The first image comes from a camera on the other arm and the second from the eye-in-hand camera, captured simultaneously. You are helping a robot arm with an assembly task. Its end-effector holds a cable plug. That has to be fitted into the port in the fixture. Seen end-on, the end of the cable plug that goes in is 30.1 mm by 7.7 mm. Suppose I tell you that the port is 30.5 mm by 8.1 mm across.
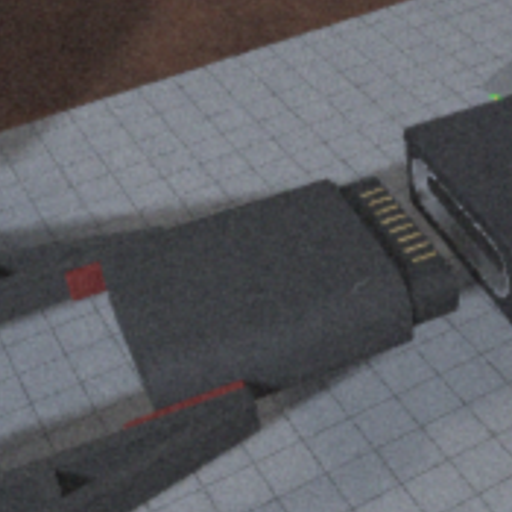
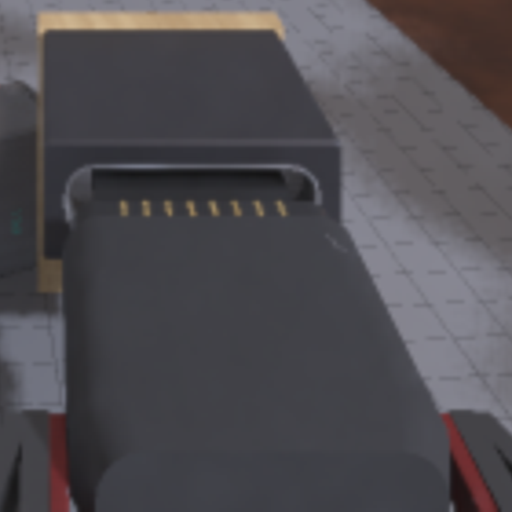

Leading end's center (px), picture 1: [413, 239]
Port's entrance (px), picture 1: [457, 224]
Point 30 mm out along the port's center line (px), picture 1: [266, 291]
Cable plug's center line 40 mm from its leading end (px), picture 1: [145, 332]
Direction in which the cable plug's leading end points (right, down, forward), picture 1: [0.89, -0.28, 0.37]
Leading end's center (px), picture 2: [200, 232]
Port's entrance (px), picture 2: [192, 201]
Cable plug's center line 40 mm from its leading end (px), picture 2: [267, 495]
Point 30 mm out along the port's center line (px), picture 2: [232, 359]
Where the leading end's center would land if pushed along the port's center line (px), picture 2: [192, 201]
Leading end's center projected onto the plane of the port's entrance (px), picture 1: [457, 224]
